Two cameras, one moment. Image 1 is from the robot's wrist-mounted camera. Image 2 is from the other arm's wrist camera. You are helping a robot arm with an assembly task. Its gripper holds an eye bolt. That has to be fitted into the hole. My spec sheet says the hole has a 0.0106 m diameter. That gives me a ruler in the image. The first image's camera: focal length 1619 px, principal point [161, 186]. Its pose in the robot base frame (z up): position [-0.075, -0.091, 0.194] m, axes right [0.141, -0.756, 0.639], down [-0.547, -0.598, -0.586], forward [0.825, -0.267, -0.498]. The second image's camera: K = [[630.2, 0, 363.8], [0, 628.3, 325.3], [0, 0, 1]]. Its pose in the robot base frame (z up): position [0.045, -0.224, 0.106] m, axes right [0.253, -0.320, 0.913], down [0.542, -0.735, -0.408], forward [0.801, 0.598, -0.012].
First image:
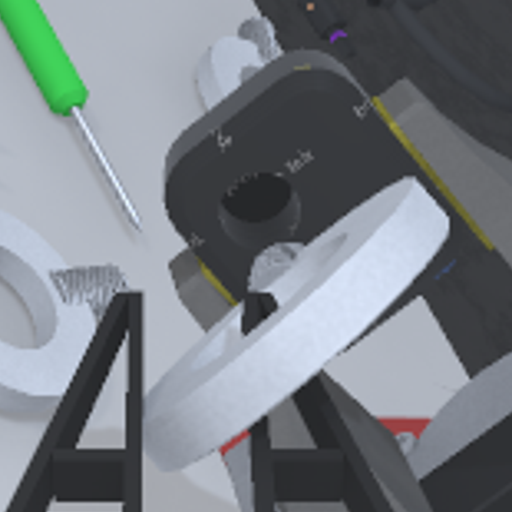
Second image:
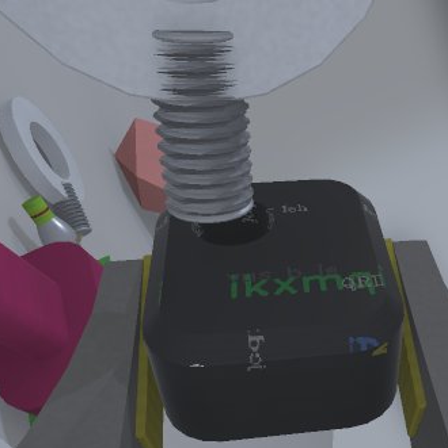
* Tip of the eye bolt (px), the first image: [289, 279]
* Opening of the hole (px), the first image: [260, 211]
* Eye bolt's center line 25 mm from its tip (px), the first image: [287, 311]
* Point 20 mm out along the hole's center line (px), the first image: [269, 258]
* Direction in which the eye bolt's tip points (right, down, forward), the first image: [0.09, -0.09, 0.99]
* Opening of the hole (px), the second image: [233, 221]
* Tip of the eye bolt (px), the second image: [211, 207]
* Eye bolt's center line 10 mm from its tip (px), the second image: [202, 118]
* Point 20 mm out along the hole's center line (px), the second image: [212, 68]
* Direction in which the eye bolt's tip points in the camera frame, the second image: [-0.04, 0.84, 0.54]
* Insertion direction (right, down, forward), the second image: [-0.03, 0.72, 0.69]
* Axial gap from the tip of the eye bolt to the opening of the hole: 7.2 mm
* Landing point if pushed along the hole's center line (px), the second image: [219, 256]
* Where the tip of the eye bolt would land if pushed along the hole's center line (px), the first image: [285, 262]
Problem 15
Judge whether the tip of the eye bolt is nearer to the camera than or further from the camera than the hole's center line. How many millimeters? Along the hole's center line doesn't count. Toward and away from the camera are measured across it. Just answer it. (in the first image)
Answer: Further, 7.4 mm
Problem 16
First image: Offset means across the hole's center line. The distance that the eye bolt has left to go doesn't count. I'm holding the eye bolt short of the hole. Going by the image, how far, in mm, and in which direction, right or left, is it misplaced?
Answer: 1.7 mm, right
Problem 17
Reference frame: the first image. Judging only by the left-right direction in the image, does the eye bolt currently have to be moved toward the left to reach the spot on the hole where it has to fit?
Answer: Yes
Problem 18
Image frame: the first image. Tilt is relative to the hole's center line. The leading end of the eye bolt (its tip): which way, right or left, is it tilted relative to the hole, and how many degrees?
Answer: Right, 2.6°
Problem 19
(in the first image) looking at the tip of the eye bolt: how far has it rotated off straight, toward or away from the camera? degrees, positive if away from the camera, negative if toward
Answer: +10.7°
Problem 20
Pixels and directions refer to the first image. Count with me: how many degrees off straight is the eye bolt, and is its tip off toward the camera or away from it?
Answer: 10.7 degrees, away from the camera.
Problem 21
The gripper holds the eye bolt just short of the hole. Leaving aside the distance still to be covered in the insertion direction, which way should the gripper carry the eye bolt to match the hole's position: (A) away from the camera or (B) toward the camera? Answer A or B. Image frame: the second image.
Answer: A
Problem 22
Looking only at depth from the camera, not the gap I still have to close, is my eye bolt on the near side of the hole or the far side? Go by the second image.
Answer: It's on the near side.
